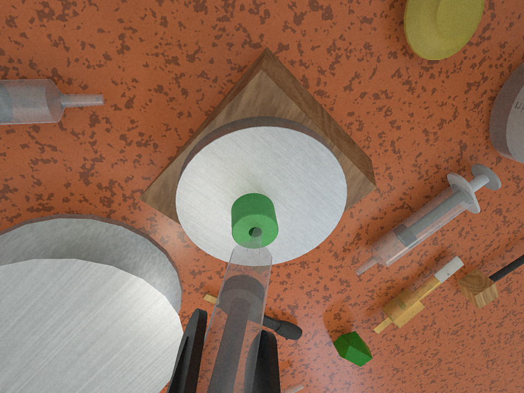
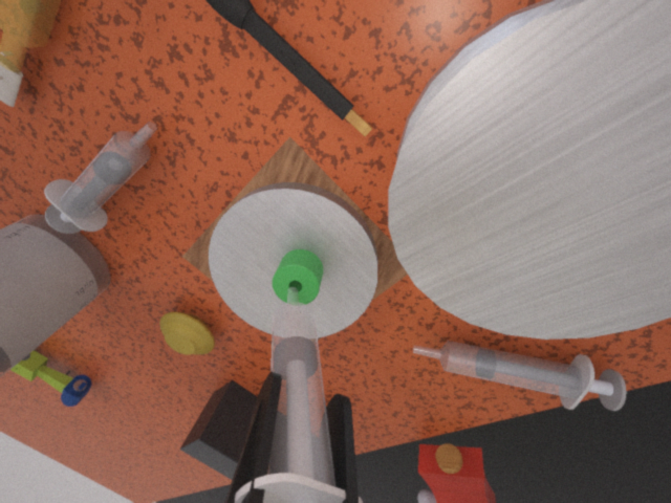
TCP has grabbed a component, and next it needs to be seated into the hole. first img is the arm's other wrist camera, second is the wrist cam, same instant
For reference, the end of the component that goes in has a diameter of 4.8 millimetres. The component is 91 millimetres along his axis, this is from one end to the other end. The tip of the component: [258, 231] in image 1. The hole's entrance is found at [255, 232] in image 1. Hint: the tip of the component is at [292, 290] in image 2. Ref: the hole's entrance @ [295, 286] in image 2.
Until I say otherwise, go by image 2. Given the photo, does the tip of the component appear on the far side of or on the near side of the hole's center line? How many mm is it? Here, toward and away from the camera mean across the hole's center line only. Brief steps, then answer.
Image 2: leading end at [292, 290], hole at [295, 286]
Image 1: leading end at [258, 231], hole at [255, 232]
Let g be the gap along the axis, d the offset away from image 2's camera, and s the offset to the right in image 2
s ≈ -0.5 mm
In image 2 it looks 2.0 mm out along the axis: 0.56 g + 0.83 d = 2.0
In image 1 it looks -0.3 mm out along the axis: 0.66 g - 0.68 d - 0.31 s = -0.3
Solving: g = 1.1 mm, d = 1.7 mm
=> 1.7 mm to the far side
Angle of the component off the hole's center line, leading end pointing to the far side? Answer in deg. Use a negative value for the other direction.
0
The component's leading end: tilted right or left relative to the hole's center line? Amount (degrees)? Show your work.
Leading end at [292, 290]
50 mm back along its center line: [297, 401]
If it were straight, that would be at [255, 392]
The difference has a component of 43.4 px right
At about 3.71 px/mm, that's 43.4 / 3.71 = 11.7 mm
Its tail end leans asin(11.7 / 50) = 14° that way, so its leading end points left
=> 14° left
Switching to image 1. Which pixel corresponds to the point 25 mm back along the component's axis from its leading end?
[247, 274]
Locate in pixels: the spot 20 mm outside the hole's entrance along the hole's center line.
[259, 269]
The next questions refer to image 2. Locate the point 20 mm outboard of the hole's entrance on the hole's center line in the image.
[284, 316]
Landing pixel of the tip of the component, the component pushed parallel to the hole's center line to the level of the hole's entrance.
[293, 289]
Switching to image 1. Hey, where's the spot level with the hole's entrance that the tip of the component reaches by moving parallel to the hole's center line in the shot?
[257, 229]
